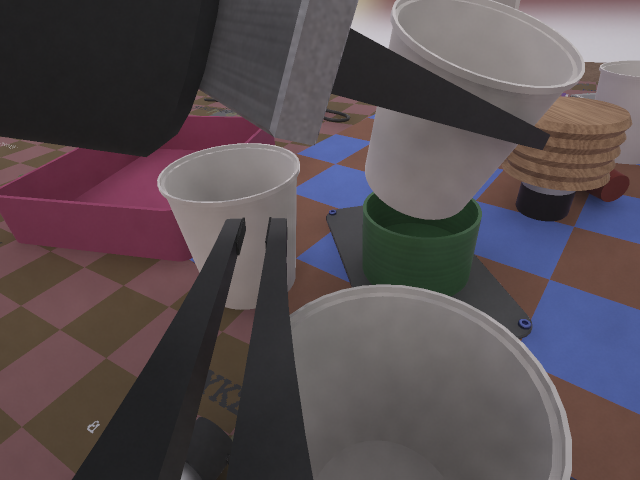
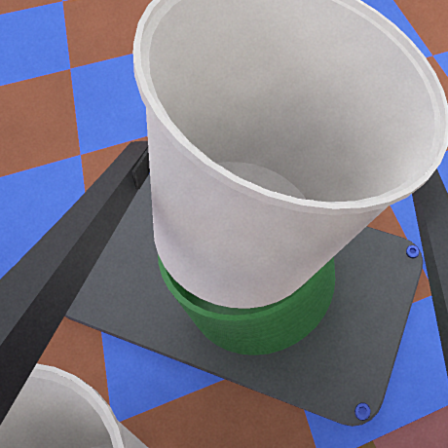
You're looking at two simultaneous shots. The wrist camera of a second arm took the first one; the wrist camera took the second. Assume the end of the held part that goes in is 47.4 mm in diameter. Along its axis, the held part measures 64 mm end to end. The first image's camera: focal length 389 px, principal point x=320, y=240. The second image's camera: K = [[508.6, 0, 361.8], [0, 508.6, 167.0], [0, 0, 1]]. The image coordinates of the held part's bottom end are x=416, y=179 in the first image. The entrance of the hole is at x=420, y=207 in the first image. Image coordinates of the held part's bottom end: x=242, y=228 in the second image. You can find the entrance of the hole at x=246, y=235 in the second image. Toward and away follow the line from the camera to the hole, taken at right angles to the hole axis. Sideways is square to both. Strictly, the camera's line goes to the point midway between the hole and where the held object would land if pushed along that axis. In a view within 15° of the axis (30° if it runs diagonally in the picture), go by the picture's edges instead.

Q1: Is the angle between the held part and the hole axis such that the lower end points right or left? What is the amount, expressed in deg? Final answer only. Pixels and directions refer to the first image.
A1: left, 16°
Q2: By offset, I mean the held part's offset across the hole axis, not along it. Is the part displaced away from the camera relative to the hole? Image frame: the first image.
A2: No
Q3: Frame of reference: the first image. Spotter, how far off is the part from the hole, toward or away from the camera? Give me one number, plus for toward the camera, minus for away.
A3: +6.9 mm
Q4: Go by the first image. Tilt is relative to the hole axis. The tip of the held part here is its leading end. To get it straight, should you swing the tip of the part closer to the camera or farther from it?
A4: closer
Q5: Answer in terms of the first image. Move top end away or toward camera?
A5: away
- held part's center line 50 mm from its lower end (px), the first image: x=467, y=73
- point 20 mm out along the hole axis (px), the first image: x=424, y=168
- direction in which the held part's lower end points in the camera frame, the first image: [-0.16, 0.61, 0.78]
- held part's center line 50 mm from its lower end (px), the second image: x=289, y=116
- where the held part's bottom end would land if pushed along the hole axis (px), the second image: x=252, y=255
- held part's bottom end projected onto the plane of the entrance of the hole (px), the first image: x=413, y=213
